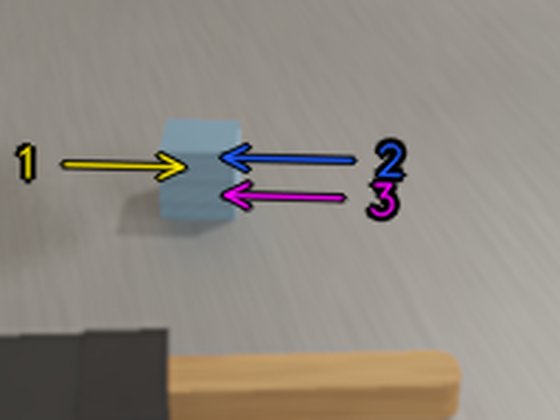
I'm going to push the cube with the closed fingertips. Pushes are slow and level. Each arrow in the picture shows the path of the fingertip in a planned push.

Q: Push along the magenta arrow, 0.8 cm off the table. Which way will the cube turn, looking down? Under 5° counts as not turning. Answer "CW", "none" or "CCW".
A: CW
